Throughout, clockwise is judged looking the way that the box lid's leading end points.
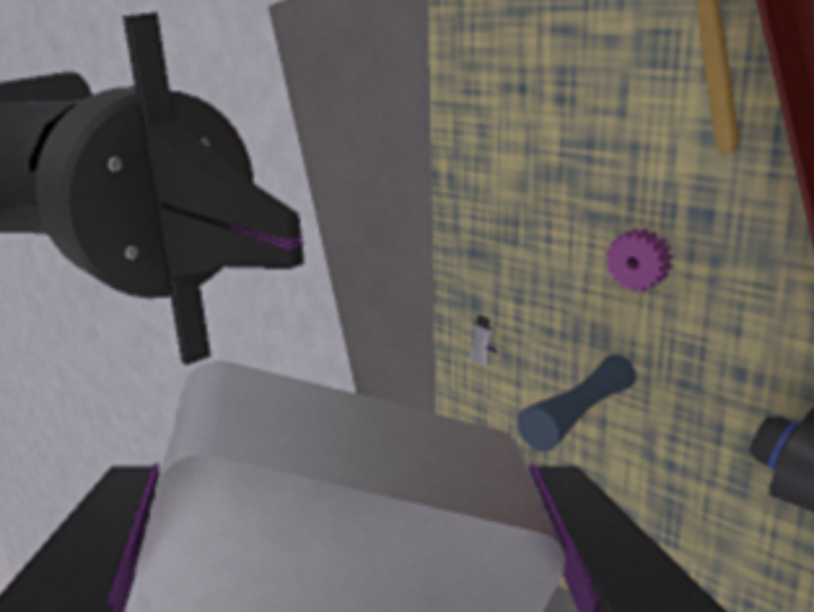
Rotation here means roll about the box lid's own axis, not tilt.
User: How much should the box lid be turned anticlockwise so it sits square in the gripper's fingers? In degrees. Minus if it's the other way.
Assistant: 17
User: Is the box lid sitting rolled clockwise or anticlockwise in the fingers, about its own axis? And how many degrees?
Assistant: 17 deg clockwise
